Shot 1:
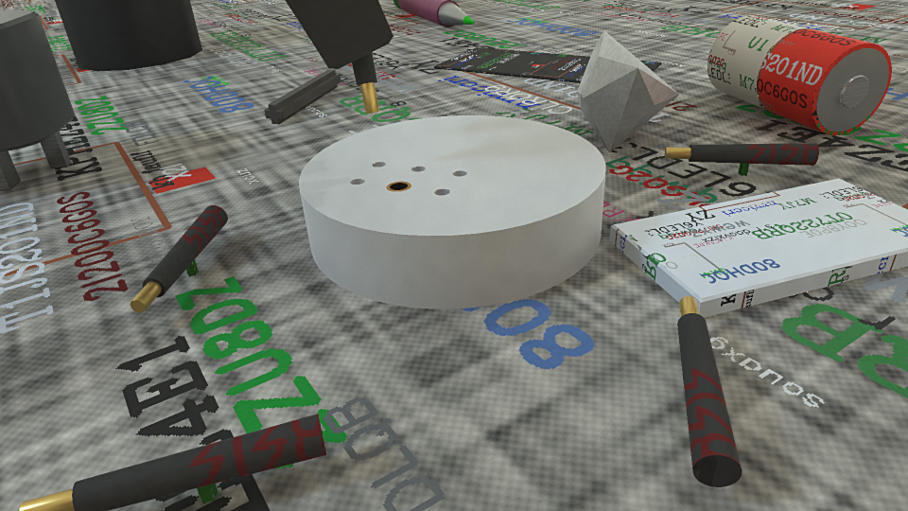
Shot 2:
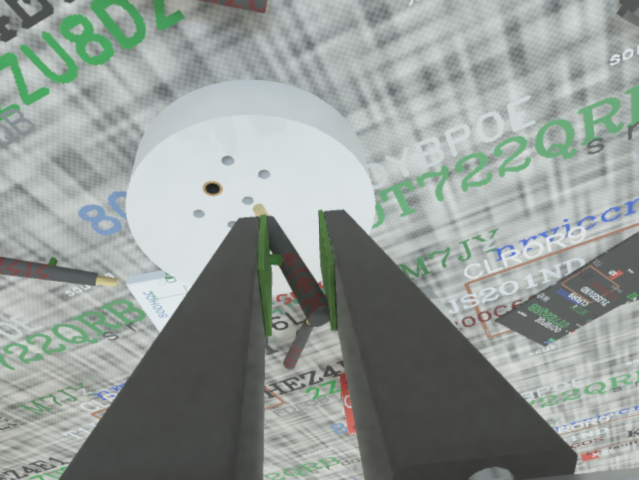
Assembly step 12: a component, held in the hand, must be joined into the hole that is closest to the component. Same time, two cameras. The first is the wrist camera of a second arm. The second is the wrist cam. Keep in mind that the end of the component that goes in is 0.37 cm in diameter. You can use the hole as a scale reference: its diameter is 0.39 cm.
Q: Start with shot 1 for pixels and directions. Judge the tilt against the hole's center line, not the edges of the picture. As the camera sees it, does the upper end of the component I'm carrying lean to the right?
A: No

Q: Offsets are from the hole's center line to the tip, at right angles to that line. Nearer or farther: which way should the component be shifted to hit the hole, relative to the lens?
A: Farther

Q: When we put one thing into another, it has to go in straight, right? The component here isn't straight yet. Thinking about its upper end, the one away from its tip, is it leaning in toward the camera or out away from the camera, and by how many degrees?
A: Out away from the camera, 19 degrees.
